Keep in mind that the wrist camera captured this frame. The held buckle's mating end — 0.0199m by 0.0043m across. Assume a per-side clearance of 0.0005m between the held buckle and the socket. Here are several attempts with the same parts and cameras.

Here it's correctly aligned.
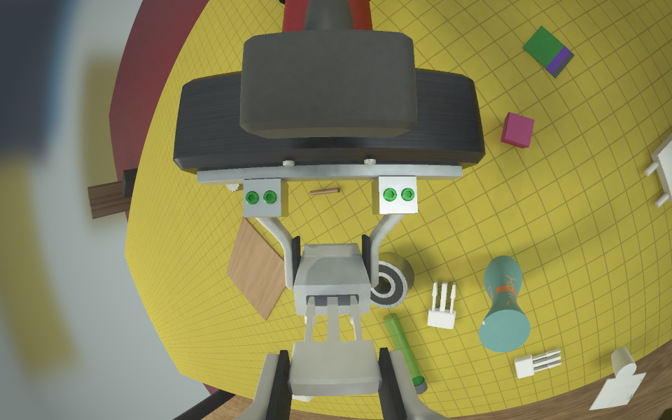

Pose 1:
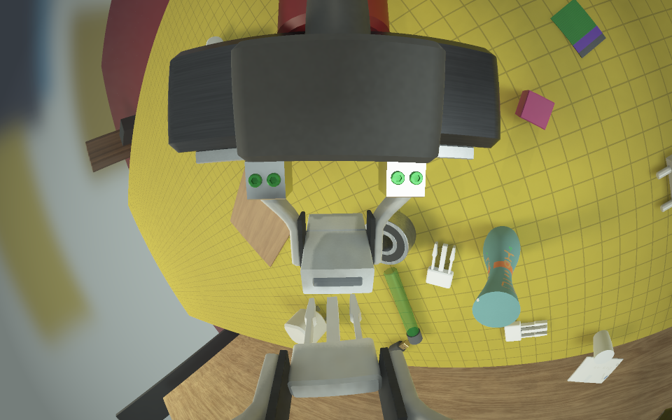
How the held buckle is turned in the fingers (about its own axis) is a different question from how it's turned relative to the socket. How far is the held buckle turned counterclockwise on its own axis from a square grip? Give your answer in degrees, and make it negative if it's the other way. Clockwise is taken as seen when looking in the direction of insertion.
5
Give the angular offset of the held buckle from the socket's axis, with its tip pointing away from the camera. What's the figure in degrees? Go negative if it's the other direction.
15

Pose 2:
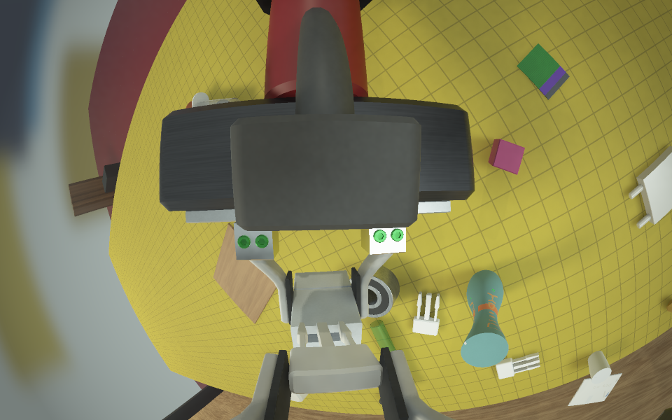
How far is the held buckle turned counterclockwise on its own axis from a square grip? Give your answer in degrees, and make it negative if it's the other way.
-1
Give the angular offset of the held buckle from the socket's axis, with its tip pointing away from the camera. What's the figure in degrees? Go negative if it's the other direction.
22

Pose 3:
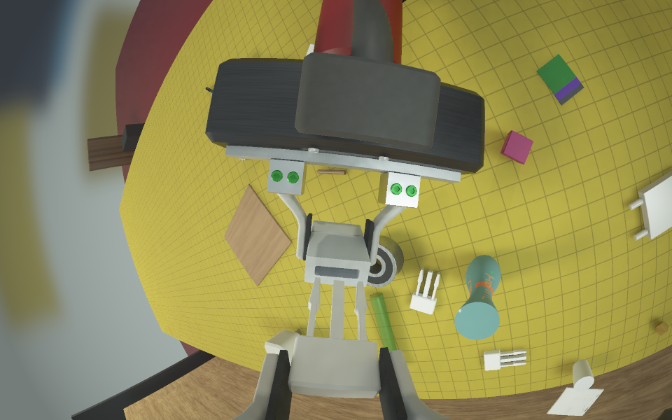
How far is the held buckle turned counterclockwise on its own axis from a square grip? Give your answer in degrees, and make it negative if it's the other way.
-6
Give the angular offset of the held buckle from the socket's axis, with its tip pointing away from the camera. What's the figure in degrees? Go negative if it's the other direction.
-8
